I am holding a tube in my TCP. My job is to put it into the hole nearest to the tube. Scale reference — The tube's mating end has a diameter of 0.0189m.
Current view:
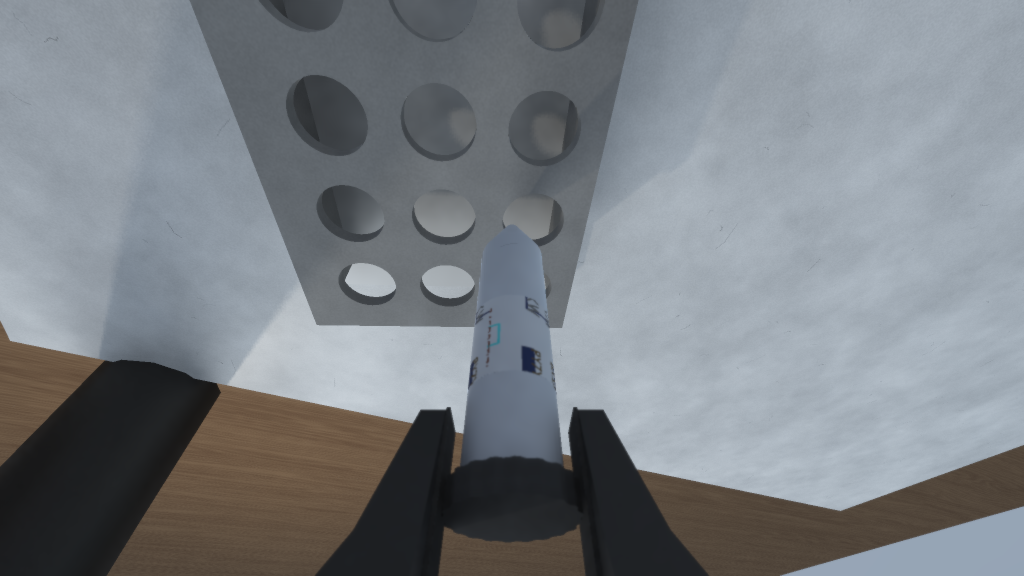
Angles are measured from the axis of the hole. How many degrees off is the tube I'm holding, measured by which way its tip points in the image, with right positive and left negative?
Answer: 3°

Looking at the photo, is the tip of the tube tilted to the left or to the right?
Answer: To the right.

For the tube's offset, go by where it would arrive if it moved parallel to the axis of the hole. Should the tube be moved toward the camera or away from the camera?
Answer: away from the camera

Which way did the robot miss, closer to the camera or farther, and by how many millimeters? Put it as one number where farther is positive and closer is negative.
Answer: -1.5 mm

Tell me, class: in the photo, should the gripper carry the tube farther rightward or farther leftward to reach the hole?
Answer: It should carry it farther rightward.

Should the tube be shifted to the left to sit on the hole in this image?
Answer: No

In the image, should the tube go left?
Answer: No
